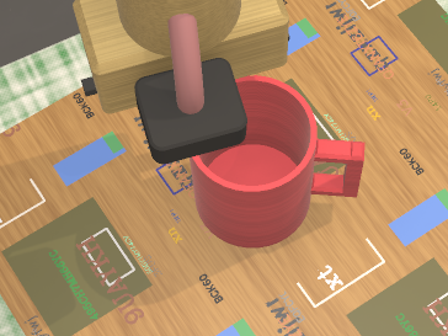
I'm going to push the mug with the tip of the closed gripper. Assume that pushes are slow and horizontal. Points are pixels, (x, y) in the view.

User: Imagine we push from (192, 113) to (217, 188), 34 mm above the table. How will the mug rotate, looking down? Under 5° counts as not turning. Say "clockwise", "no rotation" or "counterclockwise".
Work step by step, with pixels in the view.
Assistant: In the view, it goes mostly down.
The center of mass is at (262, 169).
The push's line passes left of the center of mass.
Pushing down, left of the center of mass, turns it counterclockwise.
Answer: counterclockwise
